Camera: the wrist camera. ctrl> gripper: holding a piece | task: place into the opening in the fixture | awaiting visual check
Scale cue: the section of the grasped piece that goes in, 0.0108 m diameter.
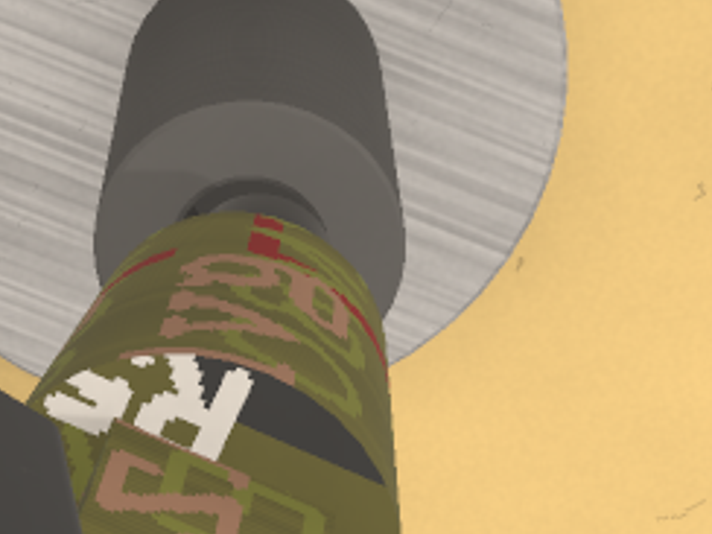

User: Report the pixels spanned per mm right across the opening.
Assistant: 13.2

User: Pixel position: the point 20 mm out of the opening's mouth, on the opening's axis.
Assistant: [245, 363]

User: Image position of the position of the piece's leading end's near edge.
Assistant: [263, 194]

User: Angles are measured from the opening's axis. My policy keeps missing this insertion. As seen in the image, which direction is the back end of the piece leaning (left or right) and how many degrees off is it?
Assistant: Left, 5.4 degrees

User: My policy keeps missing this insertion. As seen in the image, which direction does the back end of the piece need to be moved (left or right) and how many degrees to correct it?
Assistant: Right, 5.4 degrees

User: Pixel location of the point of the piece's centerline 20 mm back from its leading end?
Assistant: [232, 373]

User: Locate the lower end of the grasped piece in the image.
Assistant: [262, 259]

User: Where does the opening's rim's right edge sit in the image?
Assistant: [321, 252]

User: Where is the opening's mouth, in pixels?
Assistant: [248, 250]

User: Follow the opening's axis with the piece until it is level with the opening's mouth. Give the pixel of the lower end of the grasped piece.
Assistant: [262, 237]

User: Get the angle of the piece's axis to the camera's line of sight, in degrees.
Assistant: 22.8

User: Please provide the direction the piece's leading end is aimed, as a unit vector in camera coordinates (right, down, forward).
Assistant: [0.16, -0.34, 0.93]

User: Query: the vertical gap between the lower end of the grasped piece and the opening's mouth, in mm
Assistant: 4.3

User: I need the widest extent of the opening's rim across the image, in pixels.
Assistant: 144

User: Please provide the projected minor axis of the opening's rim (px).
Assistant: 132

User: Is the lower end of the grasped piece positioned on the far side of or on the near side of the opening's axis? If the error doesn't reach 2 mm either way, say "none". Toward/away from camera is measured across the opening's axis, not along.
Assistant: none

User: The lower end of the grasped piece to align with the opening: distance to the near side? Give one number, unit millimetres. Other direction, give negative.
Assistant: -1.1
